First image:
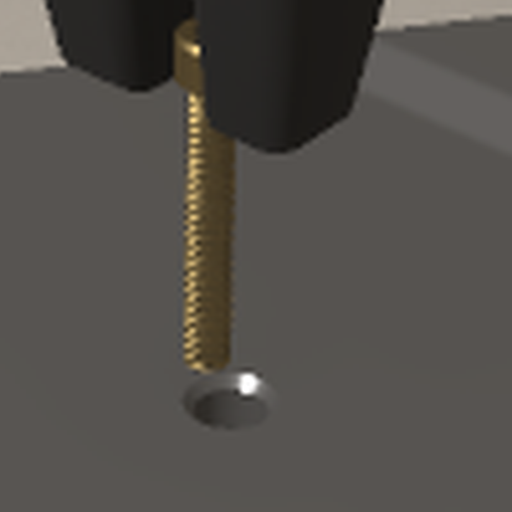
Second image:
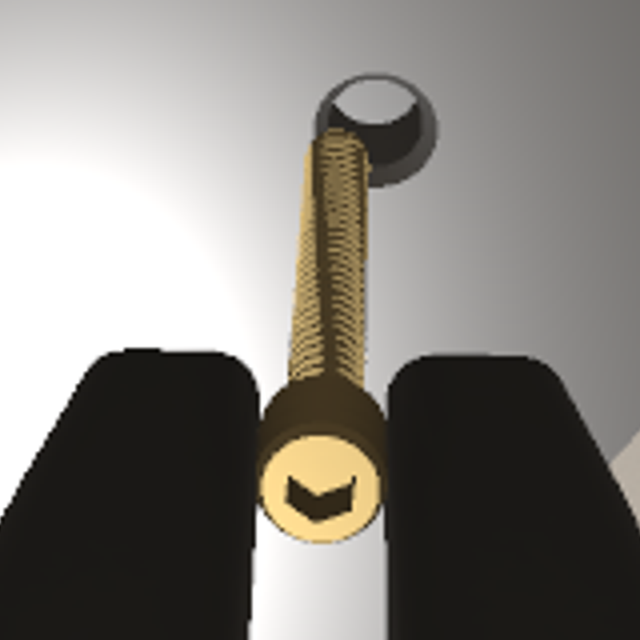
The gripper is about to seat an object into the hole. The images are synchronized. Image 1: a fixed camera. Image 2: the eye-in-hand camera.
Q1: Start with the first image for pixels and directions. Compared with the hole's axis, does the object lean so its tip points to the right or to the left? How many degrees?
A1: left, 1°
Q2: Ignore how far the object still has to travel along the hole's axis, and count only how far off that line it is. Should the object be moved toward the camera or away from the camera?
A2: toward the camera
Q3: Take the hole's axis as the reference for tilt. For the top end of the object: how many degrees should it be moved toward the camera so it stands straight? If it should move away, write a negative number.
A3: +3°
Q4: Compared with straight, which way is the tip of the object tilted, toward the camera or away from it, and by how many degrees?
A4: Toward the camera, 3°
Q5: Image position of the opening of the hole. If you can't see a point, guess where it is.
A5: (230, 401)
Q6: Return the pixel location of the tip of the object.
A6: (207, 360)
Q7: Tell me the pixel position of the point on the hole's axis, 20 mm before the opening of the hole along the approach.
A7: (233, 120)
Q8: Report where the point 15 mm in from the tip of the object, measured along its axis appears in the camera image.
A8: (211, 144)
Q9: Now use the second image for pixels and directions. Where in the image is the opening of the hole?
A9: (375, 130)
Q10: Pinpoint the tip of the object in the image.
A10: (337, 157)
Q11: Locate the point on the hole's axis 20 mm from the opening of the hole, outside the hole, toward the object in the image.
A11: (383, 420)
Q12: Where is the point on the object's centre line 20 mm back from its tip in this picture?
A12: (322, 441)
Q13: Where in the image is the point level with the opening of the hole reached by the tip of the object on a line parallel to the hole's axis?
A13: (337, 132)
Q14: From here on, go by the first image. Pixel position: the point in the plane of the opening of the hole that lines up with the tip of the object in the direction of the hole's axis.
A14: (206, 390)
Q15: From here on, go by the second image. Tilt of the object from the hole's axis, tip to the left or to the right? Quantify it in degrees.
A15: right, 1°
